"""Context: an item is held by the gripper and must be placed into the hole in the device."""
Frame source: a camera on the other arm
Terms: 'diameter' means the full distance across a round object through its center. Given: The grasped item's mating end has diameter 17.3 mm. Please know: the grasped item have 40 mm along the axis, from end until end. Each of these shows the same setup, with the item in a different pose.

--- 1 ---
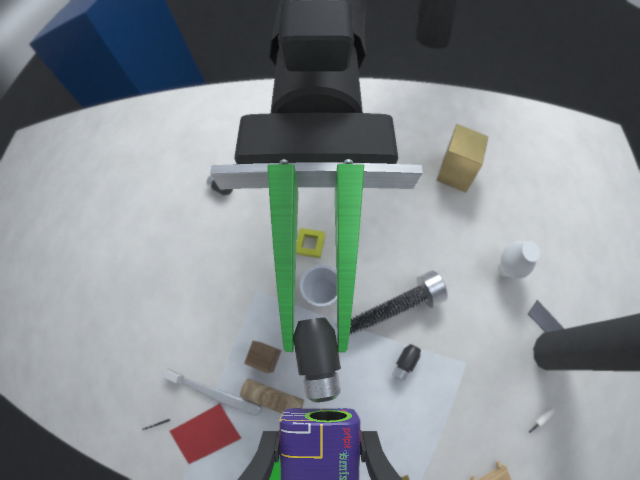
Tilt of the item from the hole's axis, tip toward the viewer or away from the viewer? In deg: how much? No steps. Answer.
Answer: 0°
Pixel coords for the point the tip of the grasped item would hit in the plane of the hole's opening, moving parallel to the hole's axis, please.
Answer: (324, 415)
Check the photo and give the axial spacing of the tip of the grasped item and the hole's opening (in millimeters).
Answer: 8.7

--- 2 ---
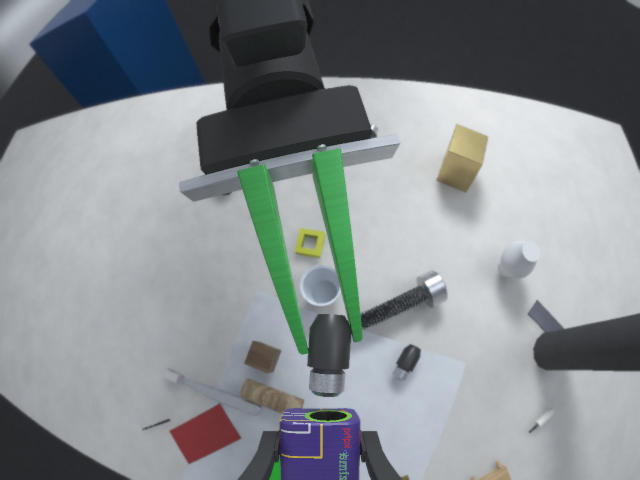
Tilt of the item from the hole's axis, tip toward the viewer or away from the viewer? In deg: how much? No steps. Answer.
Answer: 0°
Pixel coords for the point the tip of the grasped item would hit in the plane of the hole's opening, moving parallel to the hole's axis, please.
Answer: (326, 414)
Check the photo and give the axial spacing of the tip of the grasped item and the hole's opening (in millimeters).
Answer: 10.5

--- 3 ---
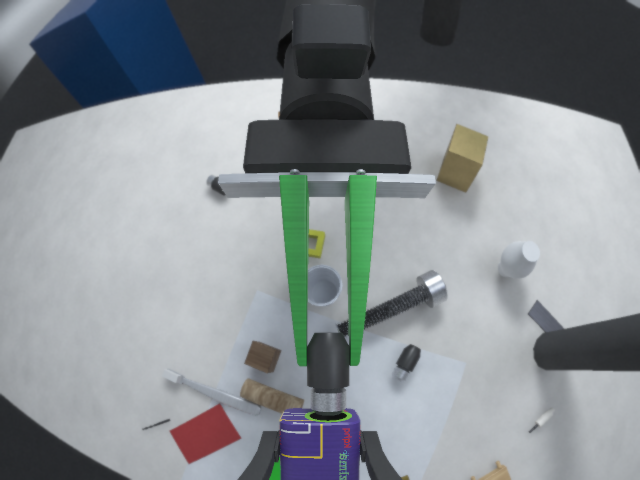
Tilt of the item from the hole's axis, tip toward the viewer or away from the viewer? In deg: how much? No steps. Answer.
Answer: 0°
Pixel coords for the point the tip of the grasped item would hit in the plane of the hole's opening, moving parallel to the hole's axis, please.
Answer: (328, 415)
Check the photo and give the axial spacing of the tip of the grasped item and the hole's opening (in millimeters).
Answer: 1.7

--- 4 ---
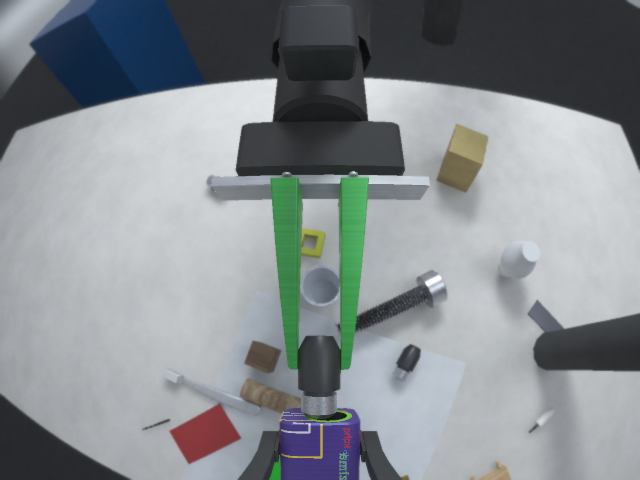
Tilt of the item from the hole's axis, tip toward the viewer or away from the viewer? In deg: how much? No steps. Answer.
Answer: 0°
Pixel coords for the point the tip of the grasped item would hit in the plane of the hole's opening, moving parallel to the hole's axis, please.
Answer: (319, 415)
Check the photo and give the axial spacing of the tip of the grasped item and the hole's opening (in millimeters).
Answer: 0.2

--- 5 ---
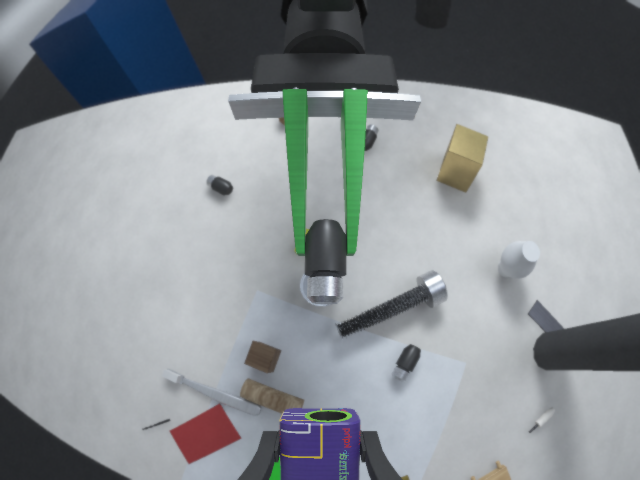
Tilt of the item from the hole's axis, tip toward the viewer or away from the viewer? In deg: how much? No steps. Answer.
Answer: 1° toward
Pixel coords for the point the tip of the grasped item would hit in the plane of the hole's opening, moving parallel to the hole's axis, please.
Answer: (325, 417)
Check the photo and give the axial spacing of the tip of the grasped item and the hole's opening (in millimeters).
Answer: 55.5

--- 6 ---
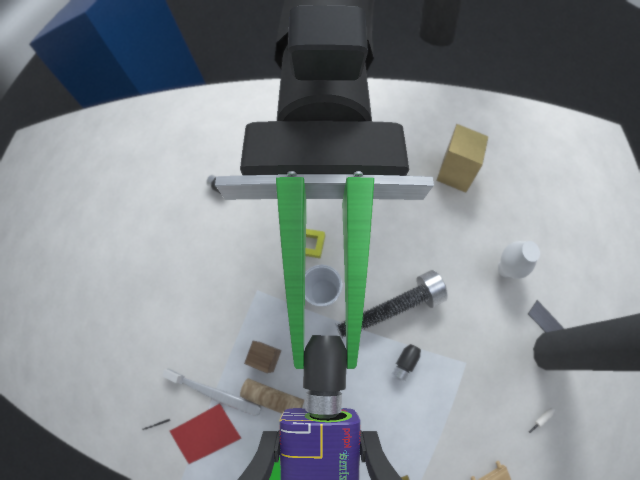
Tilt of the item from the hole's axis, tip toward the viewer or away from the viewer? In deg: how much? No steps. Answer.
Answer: 2° toward
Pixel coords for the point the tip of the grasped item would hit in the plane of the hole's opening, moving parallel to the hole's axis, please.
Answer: (323, 416)
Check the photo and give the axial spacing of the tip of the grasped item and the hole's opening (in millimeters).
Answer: 0.4
